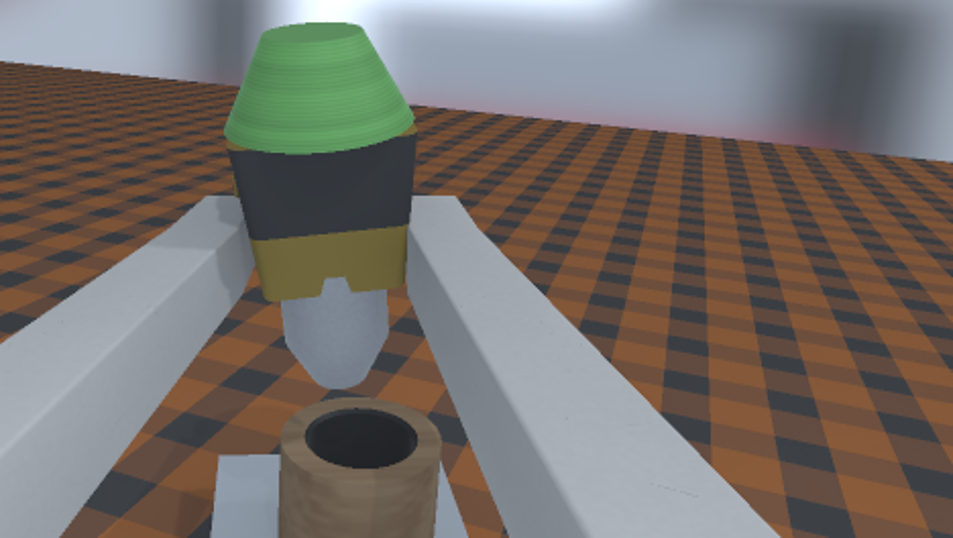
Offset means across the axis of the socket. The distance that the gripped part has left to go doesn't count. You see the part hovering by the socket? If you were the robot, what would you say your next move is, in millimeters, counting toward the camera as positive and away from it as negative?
+3 mm
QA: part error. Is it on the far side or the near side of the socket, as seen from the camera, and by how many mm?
Far side, 3 mm
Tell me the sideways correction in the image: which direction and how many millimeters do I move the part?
Right, 4 mm
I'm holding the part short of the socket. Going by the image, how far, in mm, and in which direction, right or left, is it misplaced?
4 mm, left
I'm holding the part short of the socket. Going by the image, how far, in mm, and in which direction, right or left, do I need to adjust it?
4 mm, right
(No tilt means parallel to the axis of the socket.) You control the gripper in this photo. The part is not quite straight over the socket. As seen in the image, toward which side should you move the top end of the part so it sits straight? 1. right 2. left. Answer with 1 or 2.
1
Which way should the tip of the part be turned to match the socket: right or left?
Left
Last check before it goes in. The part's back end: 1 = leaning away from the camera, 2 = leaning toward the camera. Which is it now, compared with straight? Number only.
2
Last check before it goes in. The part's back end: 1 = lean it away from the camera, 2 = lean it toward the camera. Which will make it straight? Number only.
1
